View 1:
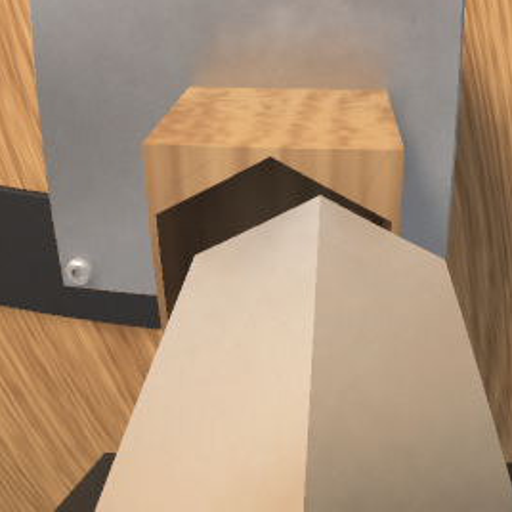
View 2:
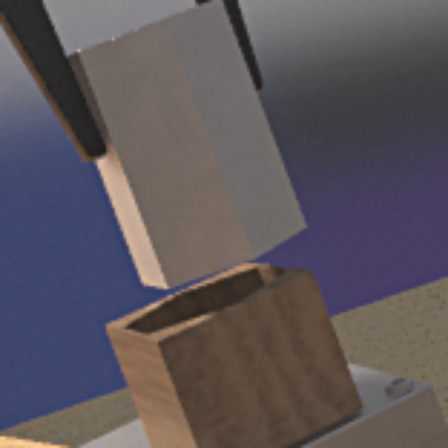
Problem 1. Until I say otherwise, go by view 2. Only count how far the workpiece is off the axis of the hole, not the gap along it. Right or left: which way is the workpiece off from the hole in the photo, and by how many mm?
Right, 7.8 mm
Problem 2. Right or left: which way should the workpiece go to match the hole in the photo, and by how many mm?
Left, 7.8 mm
